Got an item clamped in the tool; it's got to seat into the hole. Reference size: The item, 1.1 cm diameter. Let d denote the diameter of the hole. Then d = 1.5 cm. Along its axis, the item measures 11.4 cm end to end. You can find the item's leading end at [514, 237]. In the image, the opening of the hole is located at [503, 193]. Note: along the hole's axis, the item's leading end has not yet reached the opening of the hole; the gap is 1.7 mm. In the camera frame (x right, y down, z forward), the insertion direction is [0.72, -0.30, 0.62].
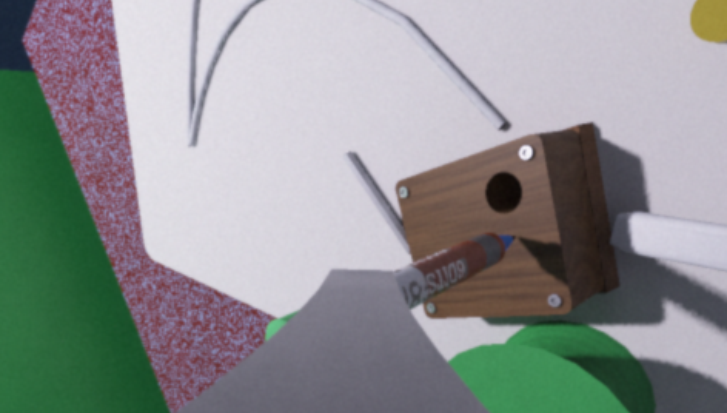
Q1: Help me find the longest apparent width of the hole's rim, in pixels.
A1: 42 px
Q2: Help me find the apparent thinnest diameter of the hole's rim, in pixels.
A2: 37 px
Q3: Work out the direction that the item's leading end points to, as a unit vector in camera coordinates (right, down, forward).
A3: [0.63, -0.30, 0.71]
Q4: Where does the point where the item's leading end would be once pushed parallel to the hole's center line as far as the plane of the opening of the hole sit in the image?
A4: [516, 236]
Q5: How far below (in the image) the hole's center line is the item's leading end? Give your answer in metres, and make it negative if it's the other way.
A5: 0.0164
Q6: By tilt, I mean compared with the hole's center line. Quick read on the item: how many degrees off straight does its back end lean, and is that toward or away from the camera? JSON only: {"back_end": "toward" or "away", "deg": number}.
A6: {"back_end": "toward", "deg": 7}
